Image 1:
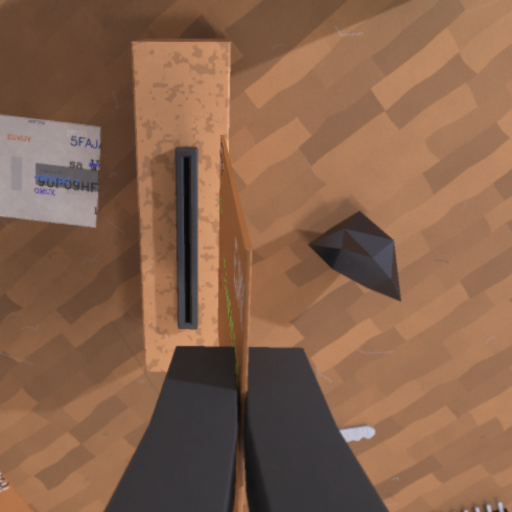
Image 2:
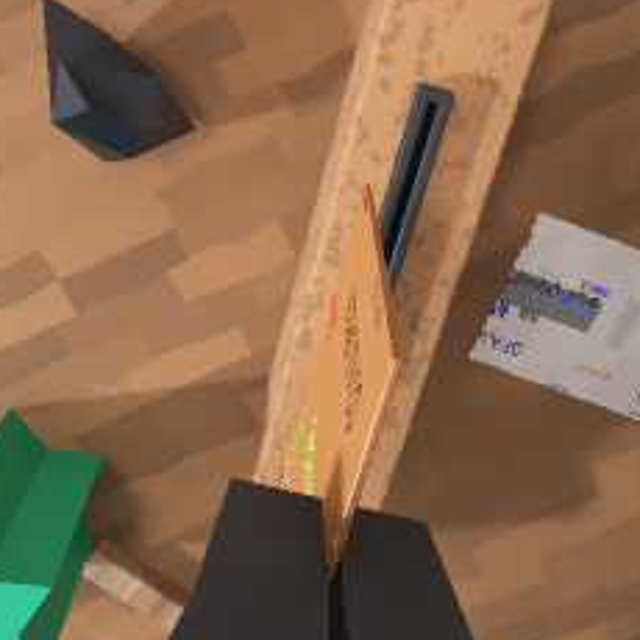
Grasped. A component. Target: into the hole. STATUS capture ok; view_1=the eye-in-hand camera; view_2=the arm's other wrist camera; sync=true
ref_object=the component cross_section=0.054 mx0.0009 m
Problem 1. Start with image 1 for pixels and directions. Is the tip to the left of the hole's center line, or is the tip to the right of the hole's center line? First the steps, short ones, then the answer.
Tip at (220, 237), hole at (186, 245)
Gap along the axis ≈ 27.8 mm
Pushed straight in, it lands at (221, 209)
Its miss has a component of 30.5 px right
Scale that way ≈ 3.2 px/mm
Offset = 30.5 / 3.2 = 9.5 mm
Final answer: right
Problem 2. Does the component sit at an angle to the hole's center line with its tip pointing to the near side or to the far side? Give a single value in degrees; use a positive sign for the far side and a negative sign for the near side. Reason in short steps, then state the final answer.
If it were straight, the component would be seen about 18° from end-on
It's seen about 19° from end-on
Its back end leans 19 - 18 = 1° to the far side, so its tip points to the near side
Final answer: -1
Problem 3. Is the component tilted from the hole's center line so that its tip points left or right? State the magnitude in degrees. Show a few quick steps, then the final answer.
Tip at (220, 237)
50 mm back along its center line: (230, 317)
If it were straight, that would be at (219, 315)
The difference has a component of 11.1 px right
At about 5.05 px/mm, that's 11.1 / 5.05 = 2.2 mm
Its back end leans asin(2.2 / 50) = 3° that way, so its tip points left
Final answer: left, 3°
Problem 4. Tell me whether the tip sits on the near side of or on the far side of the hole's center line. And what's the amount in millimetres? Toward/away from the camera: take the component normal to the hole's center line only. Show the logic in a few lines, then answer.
Image 1: tip at (220, 237), hole at (186, 245)
Image 2: tip at (323, 341), hole at (389, 249)
Let g be the gap along the axis, d the offset away from image 1's camera, and s the offset to the right in image 1
s ≈ 9.5 mm
In image 1 it looks -3.6 mm out along the axis: 0.32 g + 0.94 d - 0.07 s = -3.6
In image 2 it looks 10.4 mm out along the axis: 0.26 g - 0.73 d - 0.63 s = 10.4
Solving: g = 27.7 mm, d = -12.6 mm
Final answer: near side, 12.6 mm
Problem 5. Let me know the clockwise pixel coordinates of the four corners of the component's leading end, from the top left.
(220, 140), (223, 140), (221, 322), (217, 322)
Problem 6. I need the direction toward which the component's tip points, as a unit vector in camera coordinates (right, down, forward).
[-0.01, -0.43, 0.90]
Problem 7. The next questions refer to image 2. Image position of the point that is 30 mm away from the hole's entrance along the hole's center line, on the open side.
(405, 295)
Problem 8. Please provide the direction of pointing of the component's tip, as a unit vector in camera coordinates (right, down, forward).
[0.08, -0.40, 0.91]
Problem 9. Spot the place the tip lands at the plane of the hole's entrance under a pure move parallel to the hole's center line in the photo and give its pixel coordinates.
(319, 294)
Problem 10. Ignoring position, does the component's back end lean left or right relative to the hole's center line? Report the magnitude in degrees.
left, 2°
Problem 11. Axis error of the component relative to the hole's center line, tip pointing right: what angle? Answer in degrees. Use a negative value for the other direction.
2
